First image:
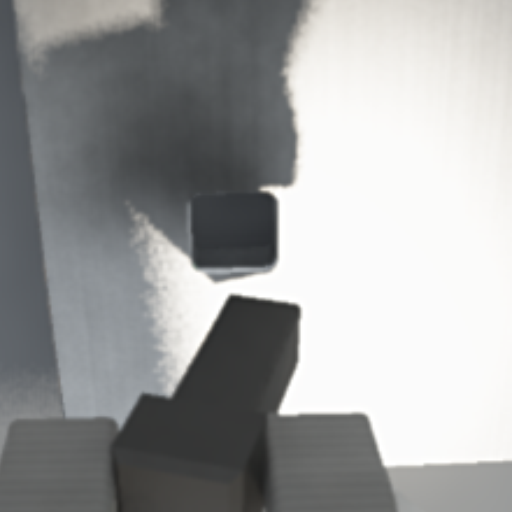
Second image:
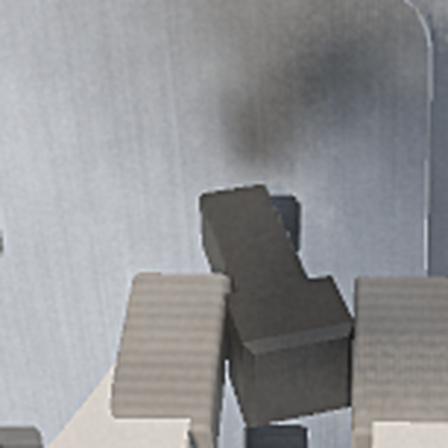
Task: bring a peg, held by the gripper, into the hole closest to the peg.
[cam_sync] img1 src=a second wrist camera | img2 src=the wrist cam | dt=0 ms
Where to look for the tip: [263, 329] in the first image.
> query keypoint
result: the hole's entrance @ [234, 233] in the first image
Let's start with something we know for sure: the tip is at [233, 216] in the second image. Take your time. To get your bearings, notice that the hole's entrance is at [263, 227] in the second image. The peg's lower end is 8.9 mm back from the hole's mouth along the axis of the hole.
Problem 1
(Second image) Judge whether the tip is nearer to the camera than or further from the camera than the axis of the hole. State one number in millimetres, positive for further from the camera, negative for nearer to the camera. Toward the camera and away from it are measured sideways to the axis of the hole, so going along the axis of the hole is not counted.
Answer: -7.0
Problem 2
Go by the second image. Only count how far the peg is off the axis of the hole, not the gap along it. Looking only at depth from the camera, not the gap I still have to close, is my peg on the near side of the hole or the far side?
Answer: It's on the near side.
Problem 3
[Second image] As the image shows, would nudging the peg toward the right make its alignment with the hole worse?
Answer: No
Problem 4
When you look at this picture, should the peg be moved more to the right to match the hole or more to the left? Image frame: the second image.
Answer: right
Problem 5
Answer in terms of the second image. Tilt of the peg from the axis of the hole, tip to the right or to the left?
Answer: Left
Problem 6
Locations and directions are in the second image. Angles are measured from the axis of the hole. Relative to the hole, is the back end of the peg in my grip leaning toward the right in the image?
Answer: Yes
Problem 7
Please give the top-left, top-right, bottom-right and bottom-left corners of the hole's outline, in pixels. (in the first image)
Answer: [189, 196], [277, 193], [276, 268], [193, 271]
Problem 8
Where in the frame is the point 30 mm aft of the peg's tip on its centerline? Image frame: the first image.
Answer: [183, 498]
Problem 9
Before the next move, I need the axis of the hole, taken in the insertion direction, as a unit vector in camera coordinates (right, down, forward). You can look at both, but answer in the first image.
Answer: [-0.01, -0.63, 0.78]
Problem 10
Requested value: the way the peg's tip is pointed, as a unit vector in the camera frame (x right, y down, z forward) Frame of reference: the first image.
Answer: [0.30, -0.59, 0.75]
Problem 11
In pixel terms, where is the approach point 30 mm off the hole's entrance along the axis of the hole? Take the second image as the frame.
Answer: [244, 369]
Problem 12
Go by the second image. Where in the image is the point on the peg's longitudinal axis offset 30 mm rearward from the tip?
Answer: [295, 365]
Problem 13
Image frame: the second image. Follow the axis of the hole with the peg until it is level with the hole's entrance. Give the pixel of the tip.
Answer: [239, 180]
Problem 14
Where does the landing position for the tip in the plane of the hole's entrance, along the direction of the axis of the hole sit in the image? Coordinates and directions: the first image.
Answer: [258, 288]
